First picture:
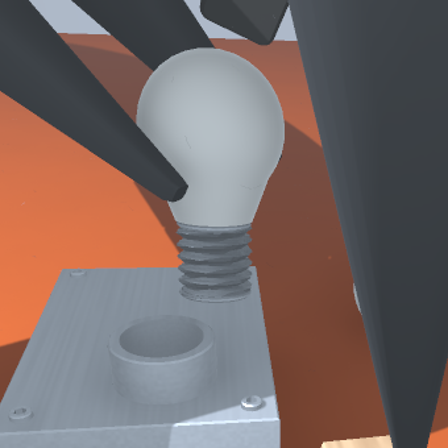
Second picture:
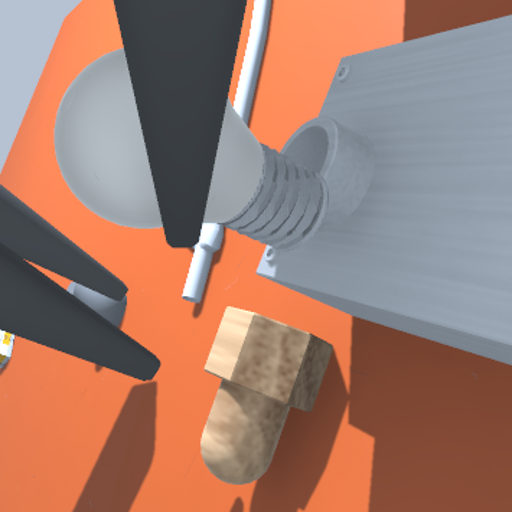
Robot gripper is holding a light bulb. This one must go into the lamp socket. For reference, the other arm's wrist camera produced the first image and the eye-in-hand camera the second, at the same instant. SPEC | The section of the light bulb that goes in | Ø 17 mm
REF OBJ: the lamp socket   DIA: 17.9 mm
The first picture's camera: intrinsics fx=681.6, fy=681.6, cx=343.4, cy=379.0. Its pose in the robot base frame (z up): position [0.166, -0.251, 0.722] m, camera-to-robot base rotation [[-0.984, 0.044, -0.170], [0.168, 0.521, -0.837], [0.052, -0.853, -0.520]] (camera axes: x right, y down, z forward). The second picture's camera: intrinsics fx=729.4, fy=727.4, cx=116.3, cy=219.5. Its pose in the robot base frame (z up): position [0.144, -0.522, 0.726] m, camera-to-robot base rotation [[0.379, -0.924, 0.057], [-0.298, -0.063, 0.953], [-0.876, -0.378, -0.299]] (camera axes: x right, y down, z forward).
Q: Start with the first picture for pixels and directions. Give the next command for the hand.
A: Tilt the light bulb's tail end 9° towards the camera, pivoting on its leading end. Shift the light bulb 12.5 mm left and 12.6 mm towards the camera. Then push it straight in.

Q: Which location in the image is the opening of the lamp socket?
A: (162, 337)

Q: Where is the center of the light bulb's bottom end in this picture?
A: (215, 293)

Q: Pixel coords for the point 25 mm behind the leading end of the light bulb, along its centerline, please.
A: (213, 182)

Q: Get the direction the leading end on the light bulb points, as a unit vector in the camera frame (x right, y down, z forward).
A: [-0.05, 0.93, 0.38]

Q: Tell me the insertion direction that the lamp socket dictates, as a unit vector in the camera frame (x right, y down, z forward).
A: [-0.05, 0.85, 0.52]

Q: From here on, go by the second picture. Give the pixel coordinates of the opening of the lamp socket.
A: (299, 164)

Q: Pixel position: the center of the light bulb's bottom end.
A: (297, 211)

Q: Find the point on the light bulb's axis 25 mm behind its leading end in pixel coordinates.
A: (196, 162)

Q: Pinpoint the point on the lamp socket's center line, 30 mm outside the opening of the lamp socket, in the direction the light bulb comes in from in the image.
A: (179, 104)

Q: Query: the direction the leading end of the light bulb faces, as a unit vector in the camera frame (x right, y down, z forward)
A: [0.83, 0.34, 0.45]

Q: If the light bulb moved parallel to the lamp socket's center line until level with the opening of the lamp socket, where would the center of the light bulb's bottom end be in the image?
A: (314, 219)

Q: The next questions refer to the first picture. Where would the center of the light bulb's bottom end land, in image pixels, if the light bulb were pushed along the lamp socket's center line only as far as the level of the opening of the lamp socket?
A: (216, 309)

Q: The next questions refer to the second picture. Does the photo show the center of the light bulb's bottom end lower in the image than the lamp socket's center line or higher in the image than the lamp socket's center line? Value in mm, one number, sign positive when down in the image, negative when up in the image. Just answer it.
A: 8.7

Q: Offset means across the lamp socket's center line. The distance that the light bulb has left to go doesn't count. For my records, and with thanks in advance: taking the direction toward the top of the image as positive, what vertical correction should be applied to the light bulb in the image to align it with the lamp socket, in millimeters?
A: +8.7 mm
